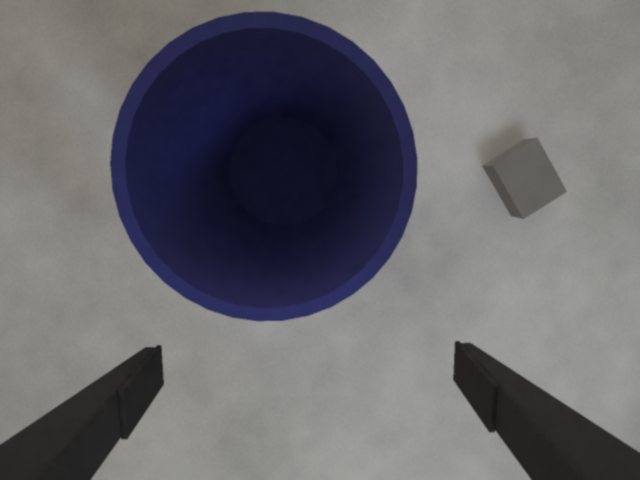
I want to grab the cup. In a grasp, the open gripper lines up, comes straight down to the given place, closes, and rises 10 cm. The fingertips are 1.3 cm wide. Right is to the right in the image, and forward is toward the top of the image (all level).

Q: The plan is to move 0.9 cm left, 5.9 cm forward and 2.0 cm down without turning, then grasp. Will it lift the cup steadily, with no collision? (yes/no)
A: yes

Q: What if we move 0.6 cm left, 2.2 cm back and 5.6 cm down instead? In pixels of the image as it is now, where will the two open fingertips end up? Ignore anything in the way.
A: (192, 357) and (396, 354)

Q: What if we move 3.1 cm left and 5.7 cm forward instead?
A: (44, 176) and (358, 175)
